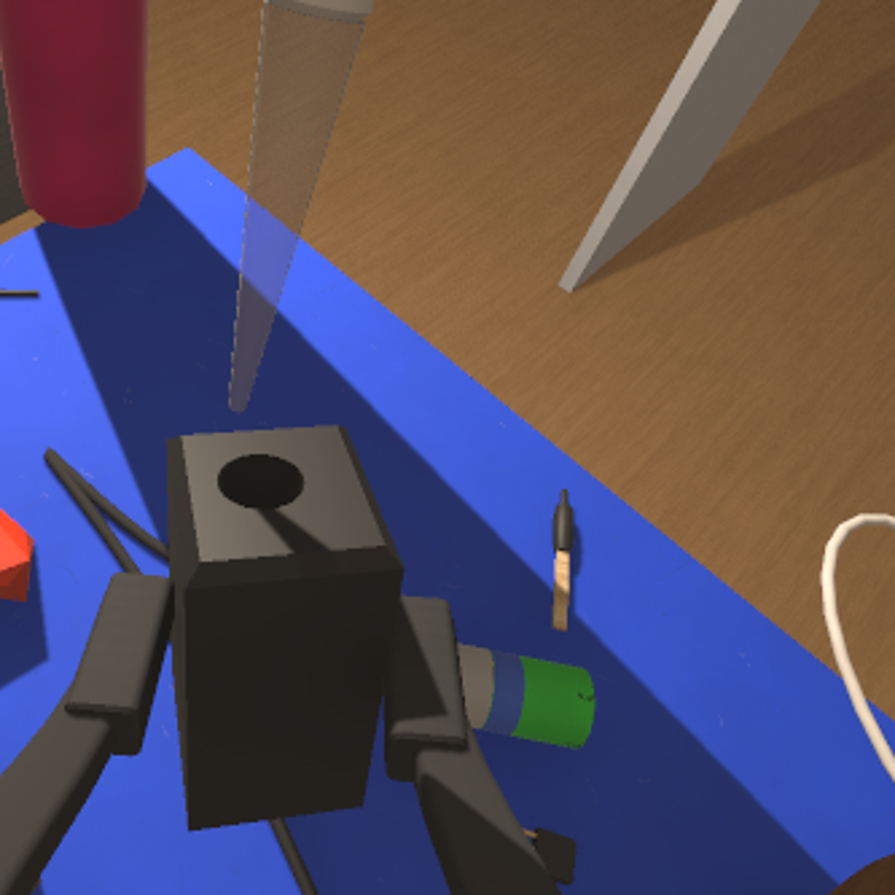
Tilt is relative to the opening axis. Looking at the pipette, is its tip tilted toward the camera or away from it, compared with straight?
toward

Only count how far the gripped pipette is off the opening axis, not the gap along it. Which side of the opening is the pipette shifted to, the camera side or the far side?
The far side, 2.7 mm.

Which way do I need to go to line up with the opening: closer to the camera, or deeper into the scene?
Closer to the camera.

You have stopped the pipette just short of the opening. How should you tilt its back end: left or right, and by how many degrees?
Left, 8°

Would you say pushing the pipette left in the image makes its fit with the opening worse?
Yes
